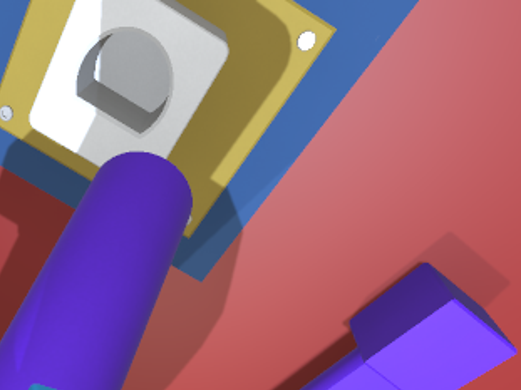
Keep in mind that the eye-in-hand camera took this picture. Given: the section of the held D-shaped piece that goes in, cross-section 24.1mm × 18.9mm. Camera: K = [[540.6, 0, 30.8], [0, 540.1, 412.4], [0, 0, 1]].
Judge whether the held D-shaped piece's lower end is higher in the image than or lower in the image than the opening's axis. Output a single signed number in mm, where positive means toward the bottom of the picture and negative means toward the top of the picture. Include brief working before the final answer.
Tip at (141, 197), opening at (121, 88)
Gap along the axis ≈ 29.5 mm
Pushed straight in, it lands at (152, 165)
Its miss has a component of 74.4 px toward the bottom of the picture
Scale that way ≈ 4.18 px/mm
Offset = 74.4 / 4.18 = 17.8 mm
Answer: 17.8
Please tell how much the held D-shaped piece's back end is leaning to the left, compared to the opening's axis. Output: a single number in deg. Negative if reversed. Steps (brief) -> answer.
Tip at (141, 197)
50 mm back along its center line: (66, 353)
If it were straight, that would be at (110, 291)
The difference has a component of 41.1 px to the left
At about 5.62 px/mm, that's 41.1 / 5.62 = 7.3 mm
Its back end leans asin(7.3 / 50) = 8° that way, so its tip points to the right
Answer: 8
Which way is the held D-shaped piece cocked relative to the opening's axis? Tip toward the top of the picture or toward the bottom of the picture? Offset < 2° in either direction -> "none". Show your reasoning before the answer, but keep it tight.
Tip at (141, 197)
50 mm back along its center line: (66, 353)
If it were straight, that would be at (110, 291)
The difference has a component of 75.8 px toward the bottom of the picture
At about 4.98 px/mm, that's 75.8 / 4.98 = 15.2 mm
Its back end leans asin(15.2 / 50) = 18° that way, so its tip points toward the top of the picture
Answer: Up
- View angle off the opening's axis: 10°
